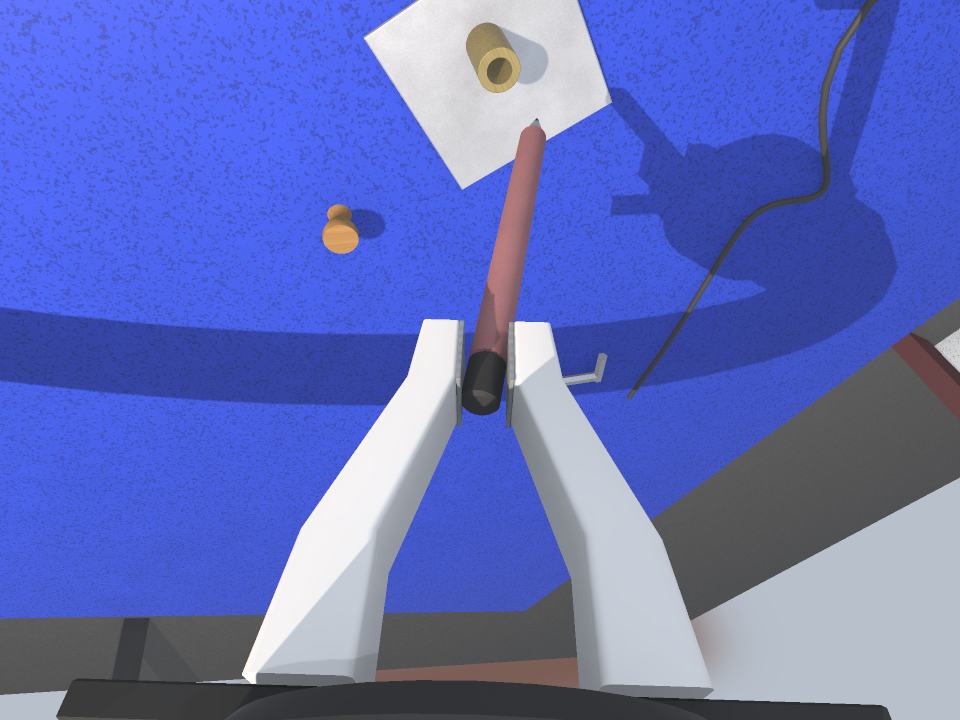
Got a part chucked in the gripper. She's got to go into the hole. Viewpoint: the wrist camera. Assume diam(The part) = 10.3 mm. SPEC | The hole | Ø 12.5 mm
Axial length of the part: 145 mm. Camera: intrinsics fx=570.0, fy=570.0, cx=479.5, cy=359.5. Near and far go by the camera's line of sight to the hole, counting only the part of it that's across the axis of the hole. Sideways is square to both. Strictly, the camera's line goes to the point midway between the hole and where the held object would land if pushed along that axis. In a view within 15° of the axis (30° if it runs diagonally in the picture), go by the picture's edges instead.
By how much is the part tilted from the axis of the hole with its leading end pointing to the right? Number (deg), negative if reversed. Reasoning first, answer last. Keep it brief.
Leading end at [536, 119]
50 mm back along its center line: [522, 188]
If it were straight, that would be at [573, 185]
The difference has a component of 45.8 px to the left
At about 2.92 px/mm, that's 45.8 / 2.92 = 15.7 mm
Its tail end leans asin(15.7 / 50) = 18° that way, so its leading end points to the right
Answer: +18
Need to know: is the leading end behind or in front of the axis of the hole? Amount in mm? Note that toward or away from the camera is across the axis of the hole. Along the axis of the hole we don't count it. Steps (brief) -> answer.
Leading end at [536, 119], hole at [499, 71]
Gap along the axis ≈ 57.4 mm
Pushed straight in, it lands at [506, 63]
Its miss has a component of 3.0 px toward the viewer
Scale that way ≈ 2.06 px/mm
Offset = 3.0 / 2.06 = 1.5 mm
Answer: 1.5 mm in front
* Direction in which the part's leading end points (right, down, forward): [0.16, -0.76, 0.63]
